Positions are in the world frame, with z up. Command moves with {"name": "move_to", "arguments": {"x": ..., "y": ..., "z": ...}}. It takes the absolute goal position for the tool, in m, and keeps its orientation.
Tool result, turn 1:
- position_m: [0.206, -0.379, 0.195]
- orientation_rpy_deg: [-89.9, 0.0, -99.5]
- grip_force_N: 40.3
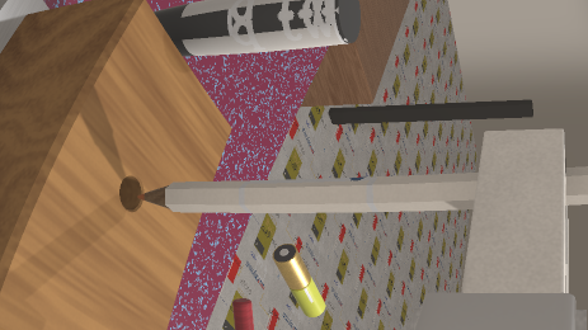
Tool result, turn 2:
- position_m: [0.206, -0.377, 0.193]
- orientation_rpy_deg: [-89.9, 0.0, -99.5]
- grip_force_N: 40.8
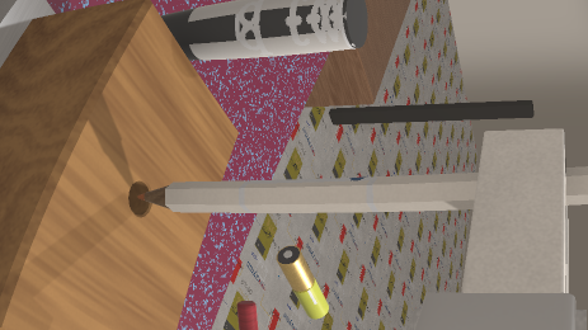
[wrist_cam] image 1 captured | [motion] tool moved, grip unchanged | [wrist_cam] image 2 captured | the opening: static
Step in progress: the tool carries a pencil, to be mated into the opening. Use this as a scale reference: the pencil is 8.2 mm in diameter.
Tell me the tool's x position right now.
0.206 m
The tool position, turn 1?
[0.206, -0.379, 0.195]
